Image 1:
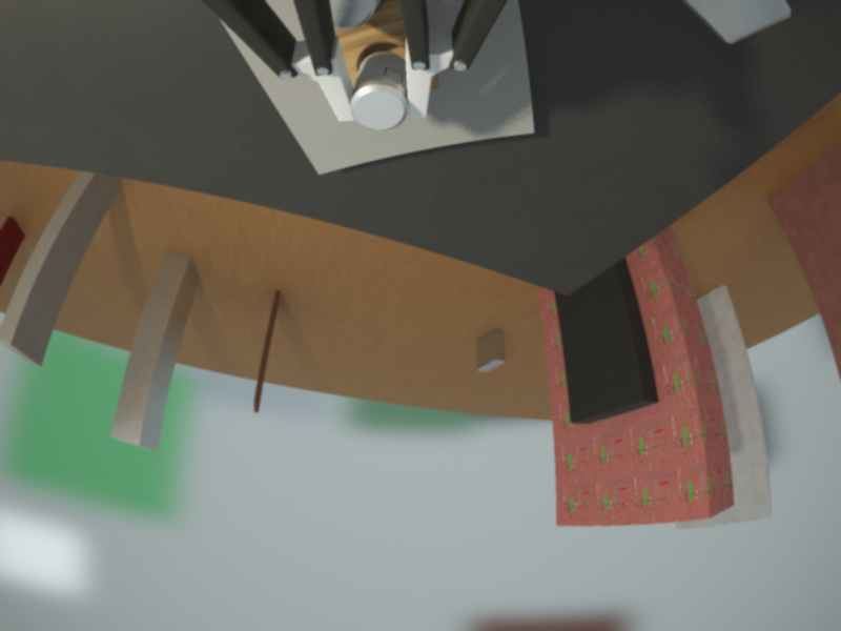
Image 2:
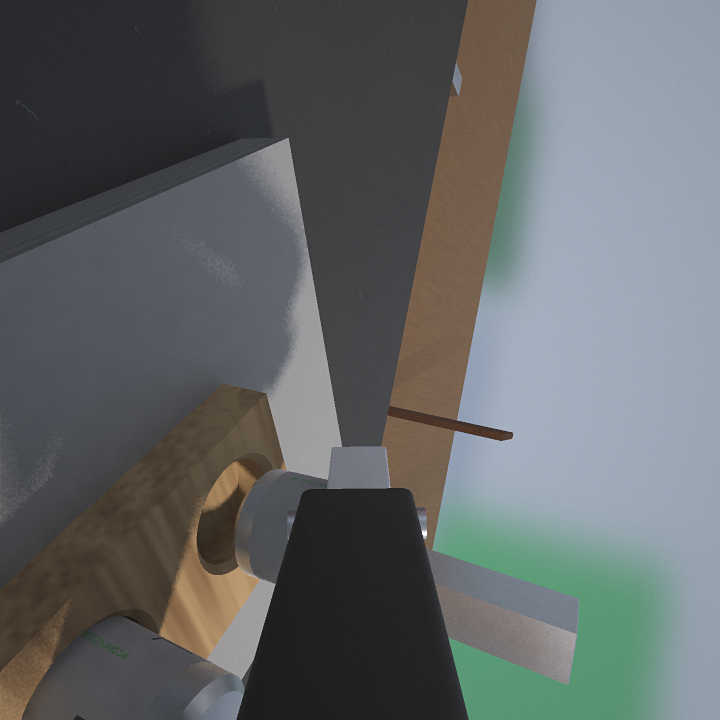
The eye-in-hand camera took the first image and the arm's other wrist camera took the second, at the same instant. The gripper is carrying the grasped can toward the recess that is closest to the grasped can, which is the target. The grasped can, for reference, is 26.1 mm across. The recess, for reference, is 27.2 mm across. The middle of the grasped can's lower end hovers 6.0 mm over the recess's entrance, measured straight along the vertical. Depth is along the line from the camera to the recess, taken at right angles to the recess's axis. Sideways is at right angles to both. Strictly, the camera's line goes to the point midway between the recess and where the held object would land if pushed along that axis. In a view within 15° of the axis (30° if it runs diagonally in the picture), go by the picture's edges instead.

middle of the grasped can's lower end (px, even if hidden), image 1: (384, 71)
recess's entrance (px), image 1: (385, 66)
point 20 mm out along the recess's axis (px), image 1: (381, 82)
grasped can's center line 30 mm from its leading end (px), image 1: (380, 100)
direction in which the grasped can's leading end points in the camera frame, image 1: [0.00, -0.92, 0.39]
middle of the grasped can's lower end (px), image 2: (259, 519)
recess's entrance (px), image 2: (240, 512)
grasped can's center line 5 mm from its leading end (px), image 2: (276, 523)
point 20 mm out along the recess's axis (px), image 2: (306, 536)
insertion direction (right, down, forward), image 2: [-0.90, -0.16, 0.41]
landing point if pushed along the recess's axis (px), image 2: (240, 512)
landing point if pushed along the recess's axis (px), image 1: (385, 66)

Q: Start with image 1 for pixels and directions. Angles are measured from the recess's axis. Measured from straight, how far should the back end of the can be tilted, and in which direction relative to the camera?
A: 2.8°, toward the camera

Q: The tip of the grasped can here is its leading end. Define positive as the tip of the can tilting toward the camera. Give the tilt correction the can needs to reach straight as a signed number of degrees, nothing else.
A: -2.8

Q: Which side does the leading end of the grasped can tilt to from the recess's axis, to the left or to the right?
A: left

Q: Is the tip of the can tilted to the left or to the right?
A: The tip is tilted to the left.
